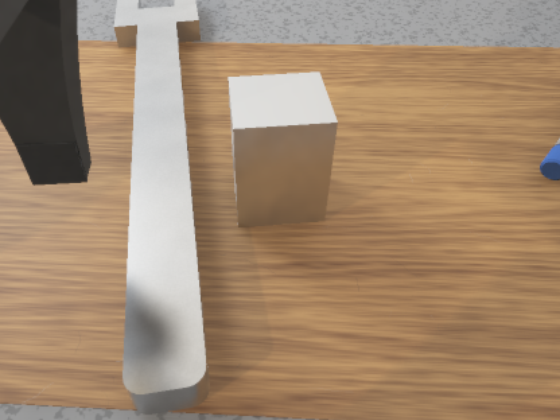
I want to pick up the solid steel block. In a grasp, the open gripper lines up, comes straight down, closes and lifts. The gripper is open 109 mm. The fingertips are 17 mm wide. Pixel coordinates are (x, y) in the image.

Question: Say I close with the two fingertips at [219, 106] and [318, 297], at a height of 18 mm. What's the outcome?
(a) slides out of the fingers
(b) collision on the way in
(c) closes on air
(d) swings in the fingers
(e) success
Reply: e
